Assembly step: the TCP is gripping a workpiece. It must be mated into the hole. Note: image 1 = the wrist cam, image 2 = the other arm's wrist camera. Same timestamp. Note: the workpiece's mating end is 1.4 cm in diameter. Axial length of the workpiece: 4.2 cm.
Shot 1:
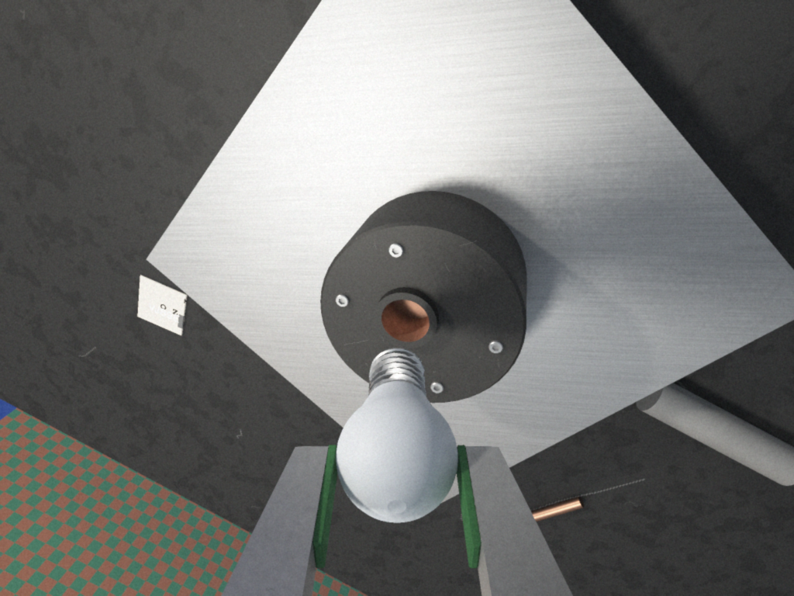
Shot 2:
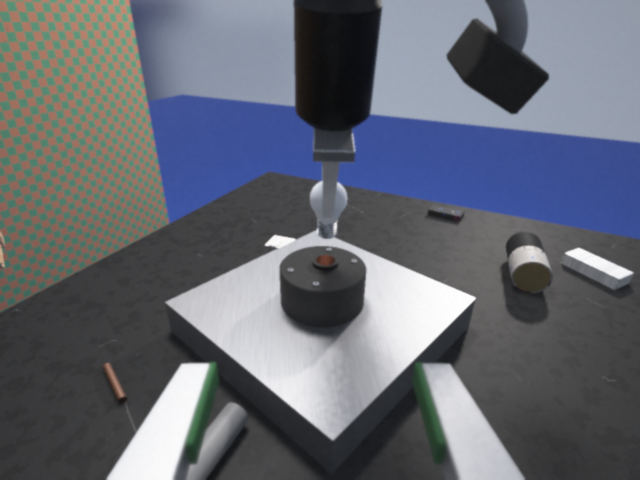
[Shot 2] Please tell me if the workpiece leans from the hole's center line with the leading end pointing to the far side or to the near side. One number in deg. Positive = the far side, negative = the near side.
13

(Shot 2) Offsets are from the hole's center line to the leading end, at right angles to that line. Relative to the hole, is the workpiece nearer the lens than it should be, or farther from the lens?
Nearer

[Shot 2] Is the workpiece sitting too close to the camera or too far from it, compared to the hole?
Too close
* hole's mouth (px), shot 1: (405, 321)
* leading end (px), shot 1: (397, 369)
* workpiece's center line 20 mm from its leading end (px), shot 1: (397, 423)
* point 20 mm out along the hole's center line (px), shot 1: (388, 359)
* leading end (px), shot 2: (326, 233)
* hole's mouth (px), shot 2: (325, 260)
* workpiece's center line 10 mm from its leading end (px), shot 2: (327, 222)
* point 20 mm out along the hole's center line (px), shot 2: (326, 236)
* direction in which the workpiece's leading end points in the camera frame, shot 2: [-0.02, 0.75, 0.66]
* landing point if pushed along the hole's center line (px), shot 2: (326, 262)
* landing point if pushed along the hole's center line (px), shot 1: (415, 321)
